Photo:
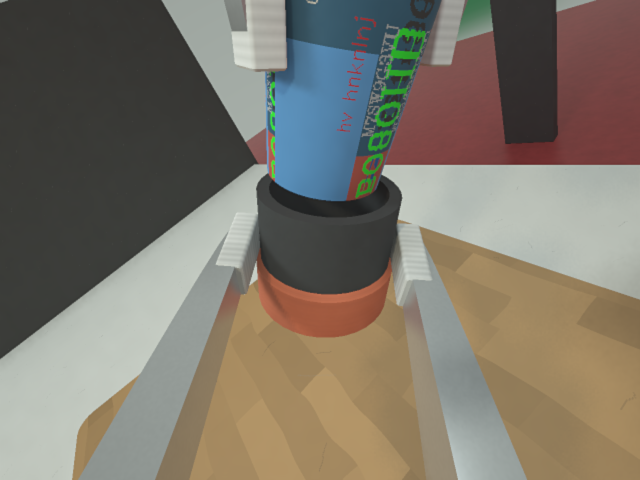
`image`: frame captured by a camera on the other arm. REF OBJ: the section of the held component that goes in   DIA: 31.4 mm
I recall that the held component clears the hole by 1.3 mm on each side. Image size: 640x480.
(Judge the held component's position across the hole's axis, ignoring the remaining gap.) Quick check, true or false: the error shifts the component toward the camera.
False

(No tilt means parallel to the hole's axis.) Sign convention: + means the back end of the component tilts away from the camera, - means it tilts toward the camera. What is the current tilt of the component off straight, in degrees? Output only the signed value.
-3

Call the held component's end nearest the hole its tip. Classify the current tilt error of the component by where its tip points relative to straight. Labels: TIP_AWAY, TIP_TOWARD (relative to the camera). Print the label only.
TIP_AWAY

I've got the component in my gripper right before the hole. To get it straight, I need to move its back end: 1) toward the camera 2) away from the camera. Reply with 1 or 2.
2

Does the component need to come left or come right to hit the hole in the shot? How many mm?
Right, 2.0 mm

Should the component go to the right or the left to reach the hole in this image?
The right

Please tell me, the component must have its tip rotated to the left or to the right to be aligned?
To the right.

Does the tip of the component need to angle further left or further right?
Further right
